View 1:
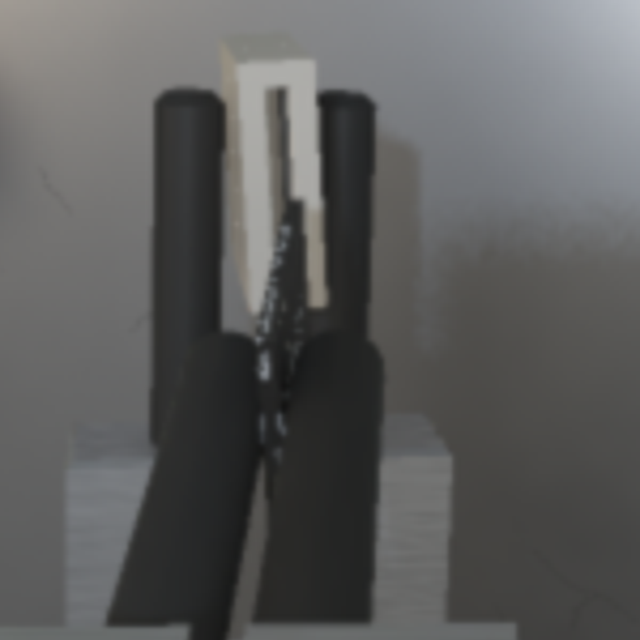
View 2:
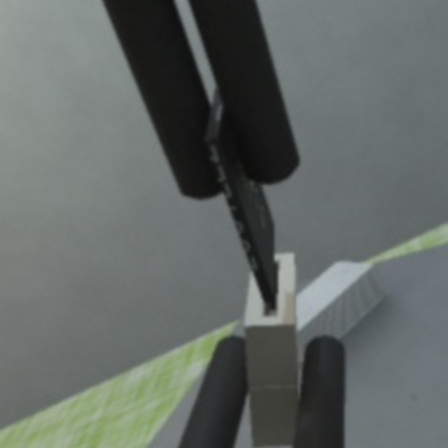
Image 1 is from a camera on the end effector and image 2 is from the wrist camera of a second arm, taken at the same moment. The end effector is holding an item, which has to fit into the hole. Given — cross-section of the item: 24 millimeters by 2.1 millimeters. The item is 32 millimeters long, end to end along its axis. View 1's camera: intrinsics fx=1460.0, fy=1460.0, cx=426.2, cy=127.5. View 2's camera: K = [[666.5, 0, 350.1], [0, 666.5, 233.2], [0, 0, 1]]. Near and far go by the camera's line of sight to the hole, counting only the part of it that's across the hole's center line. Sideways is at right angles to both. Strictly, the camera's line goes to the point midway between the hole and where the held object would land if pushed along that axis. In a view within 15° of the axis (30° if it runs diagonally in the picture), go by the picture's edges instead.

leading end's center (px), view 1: (300, 290)
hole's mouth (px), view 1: (282, 187)
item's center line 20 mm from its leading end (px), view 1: (284, 380)
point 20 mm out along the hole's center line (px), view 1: (303, 226)
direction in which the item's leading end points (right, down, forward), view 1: [0.00, -0.37, 0.93]
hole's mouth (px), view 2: (271, 285)
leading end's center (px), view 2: (269, 261)
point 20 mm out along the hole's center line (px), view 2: (267, 194)
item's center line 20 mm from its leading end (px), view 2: (238, 170)
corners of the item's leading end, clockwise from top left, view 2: (264, 227), (275, 225), (275, 301), (263, 304)
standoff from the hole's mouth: 10.3 mm
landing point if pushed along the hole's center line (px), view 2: (272, 310)
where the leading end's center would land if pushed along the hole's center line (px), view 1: (289, 266)
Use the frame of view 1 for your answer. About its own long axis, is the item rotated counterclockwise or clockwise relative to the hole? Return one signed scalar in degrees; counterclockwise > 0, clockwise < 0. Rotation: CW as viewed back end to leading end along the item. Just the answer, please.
0
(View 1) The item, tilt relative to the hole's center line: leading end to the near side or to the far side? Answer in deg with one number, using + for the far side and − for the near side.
-5
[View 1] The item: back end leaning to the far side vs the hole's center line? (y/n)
yes
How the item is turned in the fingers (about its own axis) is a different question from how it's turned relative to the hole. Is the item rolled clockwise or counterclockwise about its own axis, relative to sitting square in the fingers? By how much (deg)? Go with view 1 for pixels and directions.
0 degrees
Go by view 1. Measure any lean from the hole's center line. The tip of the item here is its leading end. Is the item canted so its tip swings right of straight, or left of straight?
Right
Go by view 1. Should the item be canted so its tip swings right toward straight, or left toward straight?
Left
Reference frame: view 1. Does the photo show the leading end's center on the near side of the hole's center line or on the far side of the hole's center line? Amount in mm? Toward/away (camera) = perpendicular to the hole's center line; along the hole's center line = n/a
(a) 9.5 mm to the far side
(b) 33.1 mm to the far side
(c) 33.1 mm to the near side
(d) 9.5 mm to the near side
a
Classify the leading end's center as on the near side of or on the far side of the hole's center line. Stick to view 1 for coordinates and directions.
far side
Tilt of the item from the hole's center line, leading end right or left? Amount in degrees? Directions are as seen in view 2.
right, 13 degrees
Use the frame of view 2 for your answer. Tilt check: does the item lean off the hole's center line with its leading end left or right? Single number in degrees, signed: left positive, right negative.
-13
